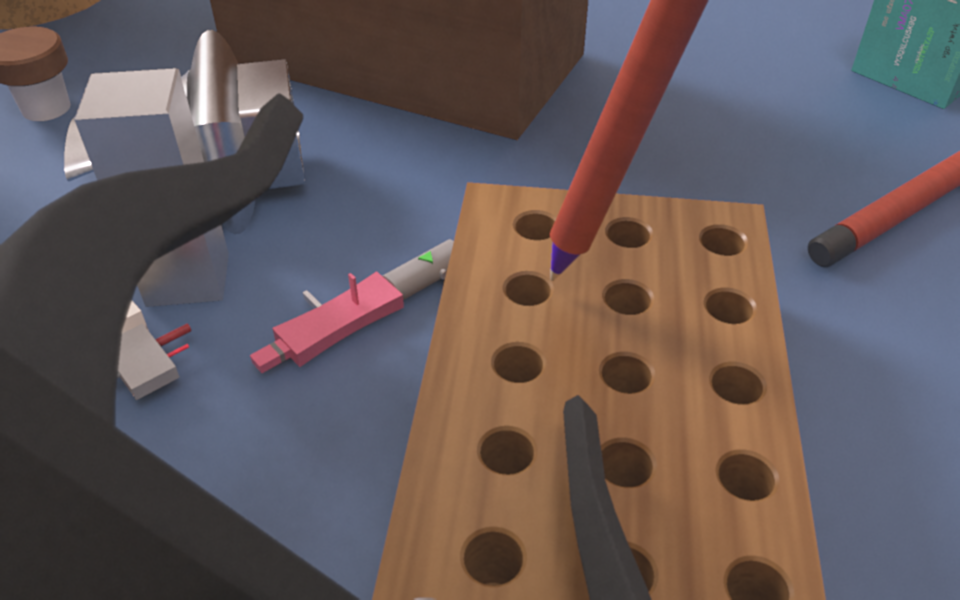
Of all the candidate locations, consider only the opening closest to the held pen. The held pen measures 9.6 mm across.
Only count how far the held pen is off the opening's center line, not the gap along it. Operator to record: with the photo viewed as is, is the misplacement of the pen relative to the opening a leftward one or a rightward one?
Rightward

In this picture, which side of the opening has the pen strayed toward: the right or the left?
It has strayed toward the right.

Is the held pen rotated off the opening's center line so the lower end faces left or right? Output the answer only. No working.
left

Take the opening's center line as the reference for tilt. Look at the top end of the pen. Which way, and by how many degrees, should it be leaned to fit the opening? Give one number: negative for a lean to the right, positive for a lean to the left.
+16°

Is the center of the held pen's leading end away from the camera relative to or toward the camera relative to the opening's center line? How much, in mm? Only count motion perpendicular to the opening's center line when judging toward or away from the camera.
1 mm toward

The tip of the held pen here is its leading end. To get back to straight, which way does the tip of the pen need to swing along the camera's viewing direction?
Away from the camera

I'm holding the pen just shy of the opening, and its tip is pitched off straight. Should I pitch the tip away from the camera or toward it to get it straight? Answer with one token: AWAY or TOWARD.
AWAY

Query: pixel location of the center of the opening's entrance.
[528, 288]

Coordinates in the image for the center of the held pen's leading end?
[552, 279]

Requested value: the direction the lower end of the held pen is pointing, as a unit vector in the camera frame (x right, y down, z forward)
[-0.27, 0.69, 0.67]

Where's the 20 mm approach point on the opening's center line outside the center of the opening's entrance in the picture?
[531, 223]

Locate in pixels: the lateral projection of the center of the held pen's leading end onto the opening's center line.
[528, 276]

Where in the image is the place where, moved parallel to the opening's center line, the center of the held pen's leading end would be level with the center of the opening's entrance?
[551, 291]
